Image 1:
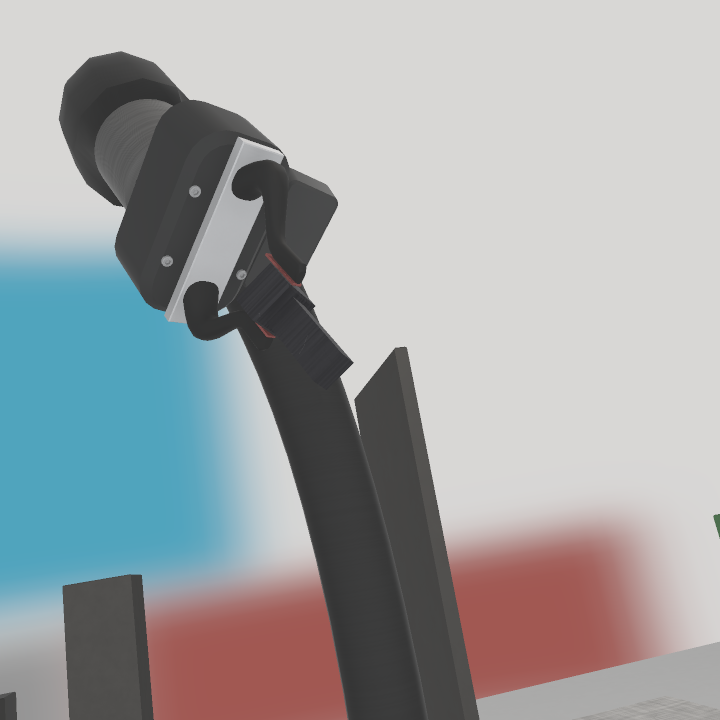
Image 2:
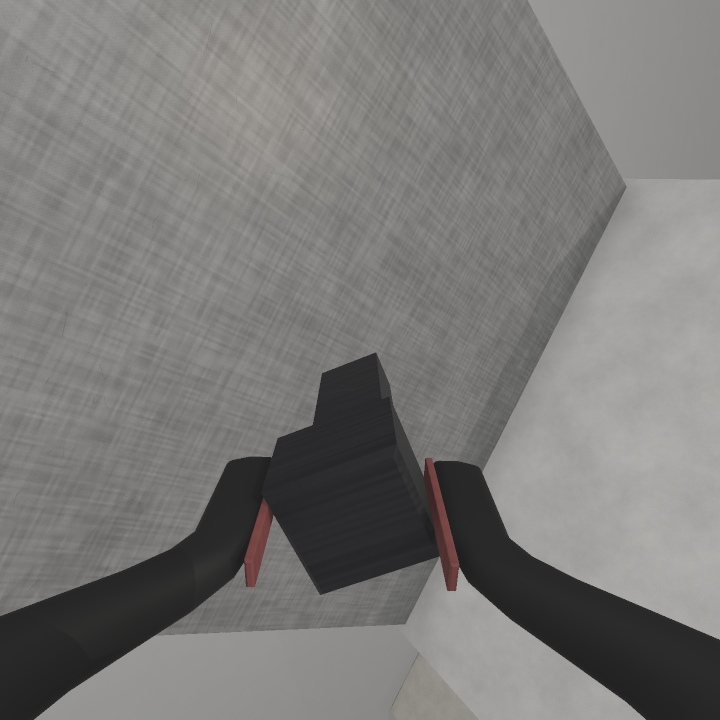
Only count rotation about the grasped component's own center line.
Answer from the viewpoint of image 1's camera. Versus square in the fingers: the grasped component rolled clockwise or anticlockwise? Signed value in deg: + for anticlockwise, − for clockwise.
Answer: -24
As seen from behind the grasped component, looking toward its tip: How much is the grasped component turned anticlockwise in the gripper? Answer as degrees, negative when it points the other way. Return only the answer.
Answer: 24
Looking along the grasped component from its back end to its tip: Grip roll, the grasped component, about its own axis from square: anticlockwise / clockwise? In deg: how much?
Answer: 24° anticlockwise
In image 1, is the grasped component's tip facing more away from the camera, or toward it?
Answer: Toward
